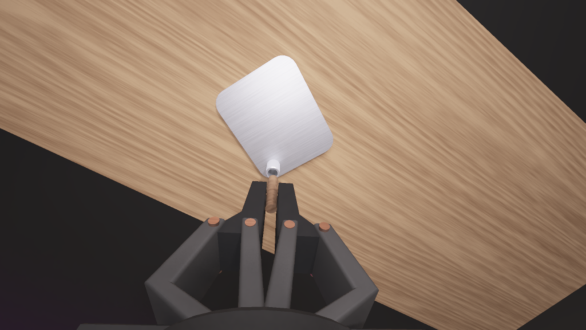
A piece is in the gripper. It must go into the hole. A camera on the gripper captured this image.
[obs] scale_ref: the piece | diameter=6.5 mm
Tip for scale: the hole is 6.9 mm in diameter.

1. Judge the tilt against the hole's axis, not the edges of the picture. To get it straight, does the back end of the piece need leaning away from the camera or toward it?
Toward the camera
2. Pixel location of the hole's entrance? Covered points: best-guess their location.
[272, 173]
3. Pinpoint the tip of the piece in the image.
[273, 179]
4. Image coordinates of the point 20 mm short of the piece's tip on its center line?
[271, 197]
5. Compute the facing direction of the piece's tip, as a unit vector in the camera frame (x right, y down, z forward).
[-0.03, -0.47, 0.88]
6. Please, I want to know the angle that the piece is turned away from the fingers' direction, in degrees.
0.0 degrees
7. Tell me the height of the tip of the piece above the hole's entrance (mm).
7.5 mm
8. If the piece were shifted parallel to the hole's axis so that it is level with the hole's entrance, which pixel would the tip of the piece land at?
[273, 174]
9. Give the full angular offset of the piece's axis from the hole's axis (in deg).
5.4 degrees
